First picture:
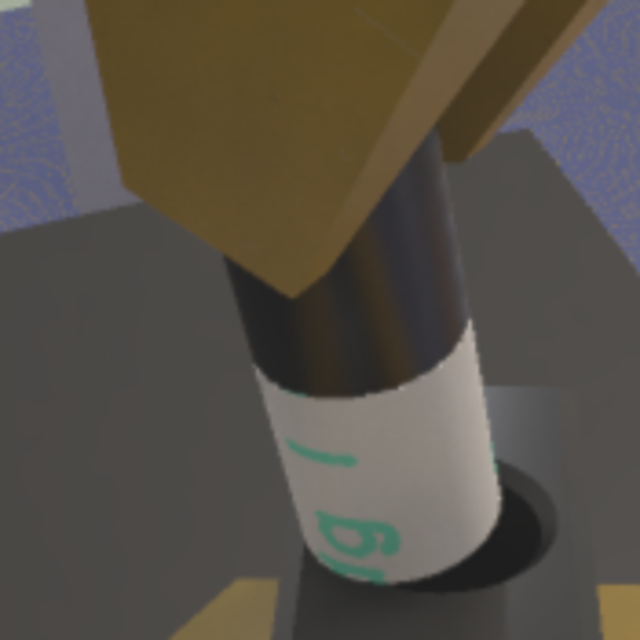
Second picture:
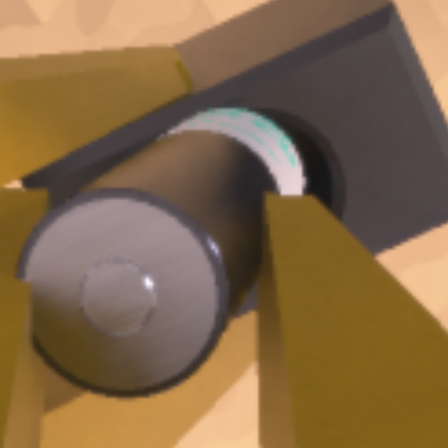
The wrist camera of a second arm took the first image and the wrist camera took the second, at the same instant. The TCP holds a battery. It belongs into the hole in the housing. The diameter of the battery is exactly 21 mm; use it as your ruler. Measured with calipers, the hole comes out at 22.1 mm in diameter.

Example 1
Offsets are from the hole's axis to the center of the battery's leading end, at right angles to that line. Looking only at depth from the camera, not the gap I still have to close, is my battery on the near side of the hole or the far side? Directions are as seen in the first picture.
It's on the near side.

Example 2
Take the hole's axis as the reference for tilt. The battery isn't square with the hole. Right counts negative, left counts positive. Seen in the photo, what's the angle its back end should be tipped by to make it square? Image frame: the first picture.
-9°

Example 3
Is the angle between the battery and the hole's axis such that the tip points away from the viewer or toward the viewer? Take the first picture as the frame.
away

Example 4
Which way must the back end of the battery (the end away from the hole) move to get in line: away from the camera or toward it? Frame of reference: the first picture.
Away from the camera

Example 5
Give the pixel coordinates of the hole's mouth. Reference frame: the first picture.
(439, 517)

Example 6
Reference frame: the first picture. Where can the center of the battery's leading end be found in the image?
(401, 510)

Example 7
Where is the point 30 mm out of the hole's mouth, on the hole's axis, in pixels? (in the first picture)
(443, 265)

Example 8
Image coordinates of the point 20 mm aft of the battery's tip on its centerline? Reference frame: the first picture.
(367, 362)

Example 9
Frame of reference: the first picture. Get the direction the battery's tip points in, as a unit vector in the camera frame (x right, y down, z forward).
[0.18, 0.70, 0.70]

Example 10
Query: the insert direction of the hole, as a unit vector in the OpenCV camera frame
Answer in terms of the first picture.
[0.01, 0.79, 0.61]

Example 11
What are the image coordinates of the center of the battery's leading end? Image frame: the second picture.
(229, 182)

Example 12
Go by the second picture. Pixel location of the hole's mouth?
(257, 194)

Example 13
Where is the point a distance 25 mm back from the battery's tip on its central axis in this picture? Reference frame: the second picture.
(198, 213)

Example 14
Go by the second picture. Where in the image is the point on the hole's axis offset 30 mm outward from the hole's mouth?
(271, 254)

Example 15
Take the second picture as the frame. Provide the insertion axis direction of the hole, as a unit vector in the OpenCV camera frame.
[0.05, -0.23, 0.97]

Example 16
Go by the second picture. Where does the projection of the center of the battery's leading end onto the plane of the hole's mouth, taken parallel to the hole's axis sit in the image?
(228, 177)

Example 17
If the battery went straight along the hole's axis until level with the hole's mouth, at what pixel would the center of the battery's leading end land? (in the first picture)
(401, 531)

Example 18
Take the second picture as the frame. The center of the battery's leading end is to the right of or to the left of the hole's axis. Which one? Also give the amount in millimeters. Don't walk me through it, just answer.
4 mm left

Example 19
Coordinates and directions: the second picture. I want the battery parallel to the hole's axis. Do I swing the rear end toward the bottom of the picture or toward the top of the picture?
down
